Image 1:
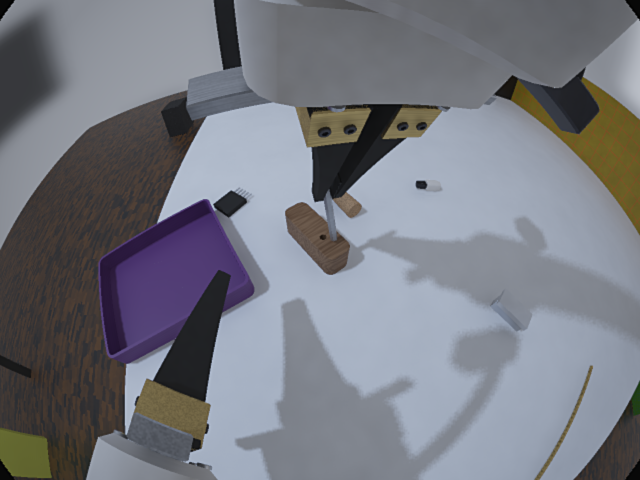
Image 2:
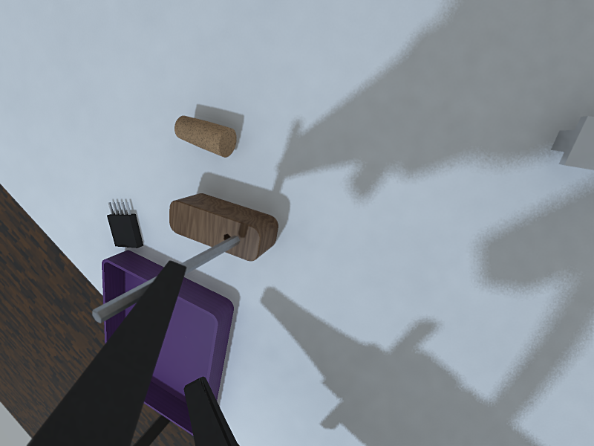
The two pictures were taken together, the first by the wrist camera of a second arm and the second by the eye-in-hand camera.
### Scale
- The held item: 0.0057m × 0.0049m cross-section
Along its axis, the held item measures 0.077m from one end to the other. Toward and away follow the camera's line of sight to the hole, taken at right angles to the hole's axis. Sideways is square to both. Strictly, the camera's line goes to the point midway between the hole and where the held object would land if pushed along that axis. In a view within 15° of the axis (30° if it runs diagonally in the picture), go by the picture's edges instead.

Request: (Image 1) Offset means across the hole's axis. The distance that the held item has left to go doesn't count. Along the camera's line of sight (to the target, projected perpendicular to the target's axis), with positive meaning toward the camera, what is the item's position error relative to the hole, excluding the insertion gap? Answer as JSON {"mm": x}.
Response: {"mm": 4.1}
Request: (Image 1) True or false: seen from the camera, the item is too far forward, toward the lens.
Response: True
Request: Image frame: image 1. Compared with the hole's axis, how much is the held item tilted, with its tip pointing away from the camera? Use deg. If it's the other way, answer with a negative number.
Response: -2.2
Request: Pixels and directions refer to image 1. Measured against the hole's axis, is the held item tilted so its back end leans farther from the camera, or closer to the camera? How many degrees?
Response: 2.2 deg farther
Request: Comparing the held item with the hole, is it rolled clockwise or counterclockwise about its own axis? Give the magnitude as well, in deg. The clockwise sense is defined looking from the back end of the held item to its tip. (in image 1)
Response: Unclear from this view: somewhere between 30.0 deg clockwise and 2.0 deg counterclockwise. A closer look or another angle would help.
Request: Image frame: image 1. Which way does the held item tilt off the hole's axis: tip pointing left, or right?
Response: right
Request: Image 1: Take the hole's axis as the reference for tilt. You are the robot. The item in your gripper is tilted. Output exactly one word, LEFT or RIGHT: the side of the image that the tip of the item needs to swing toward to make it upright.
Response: LEFT
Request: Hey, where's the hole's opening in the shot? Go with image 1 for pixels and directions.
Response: (323, 237)
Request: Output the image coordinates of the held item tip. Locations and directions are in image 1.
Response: (333, 238)
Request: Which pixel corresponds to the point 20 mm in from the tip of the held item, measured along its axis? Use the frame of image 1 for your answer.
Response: (331, 220)
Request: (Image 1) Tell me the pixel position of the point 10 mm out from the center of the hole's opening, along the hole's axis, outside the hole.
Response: (323, 229)
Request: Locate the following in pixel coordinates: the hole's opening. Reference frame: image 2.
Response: (227, 238)
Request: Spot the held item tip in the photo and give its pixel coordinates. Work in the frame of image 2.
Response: (236, 239)
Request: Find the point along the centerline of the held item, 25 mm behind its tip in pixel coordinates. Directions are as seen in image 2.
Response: (204, 257)
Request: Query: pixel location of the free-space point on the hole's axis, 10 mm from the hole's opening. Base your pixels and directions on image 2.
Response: (217, 244)
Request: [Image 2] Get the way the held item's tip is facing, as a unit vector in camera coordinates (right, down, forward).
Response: [0.50, -0.33, 0.80]
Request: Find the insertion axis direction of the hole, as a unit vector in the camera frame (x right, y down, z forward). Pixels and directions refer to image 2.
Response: [0.37, -0.29, 0.88]
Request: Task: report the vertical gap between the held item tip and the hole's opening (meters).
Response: 0.0038
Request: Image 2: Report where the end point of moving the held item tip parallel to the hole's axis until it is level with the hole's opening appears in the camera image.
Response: (240, 237)
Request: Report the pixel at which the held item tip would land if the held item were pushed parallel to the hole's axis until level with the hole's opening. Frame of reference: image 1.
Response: (333, 241)
